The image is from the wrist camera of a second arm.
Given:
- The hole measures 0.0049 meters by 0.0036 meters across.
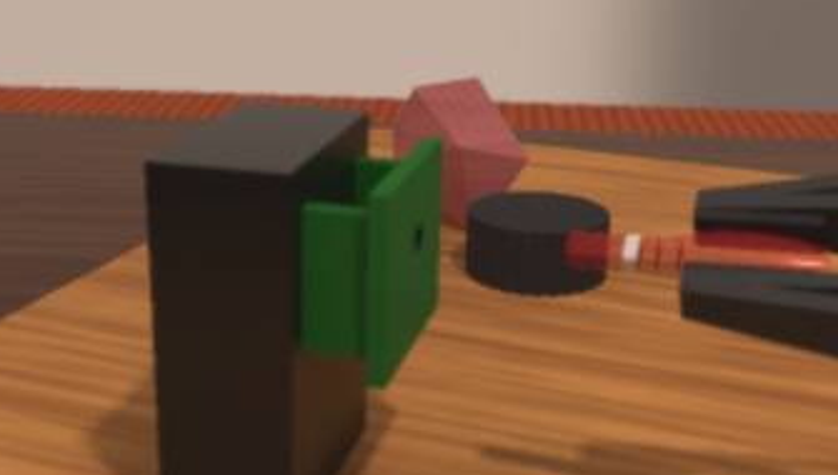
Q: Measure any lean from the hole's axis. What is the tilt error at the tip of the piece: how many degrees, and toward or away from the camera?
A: 6.4° away from the camera

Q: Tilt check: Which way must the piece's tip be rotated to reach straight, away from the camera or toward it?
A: The tip must be rotated 6.4° toward the camera.

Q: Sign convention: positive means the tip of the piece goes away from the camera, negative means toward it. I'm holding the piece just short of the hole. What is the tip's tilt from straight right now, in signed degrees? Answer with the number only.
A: 6.4

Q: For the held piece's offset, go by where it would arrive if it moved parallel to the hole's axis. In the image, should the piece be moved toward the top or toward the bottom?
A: Bottom

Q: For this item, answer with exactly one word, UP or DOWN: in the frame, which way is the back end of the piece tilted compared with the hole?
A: UP

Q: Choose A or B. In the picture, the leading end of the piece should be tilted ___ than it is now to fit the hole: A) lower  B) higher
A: B
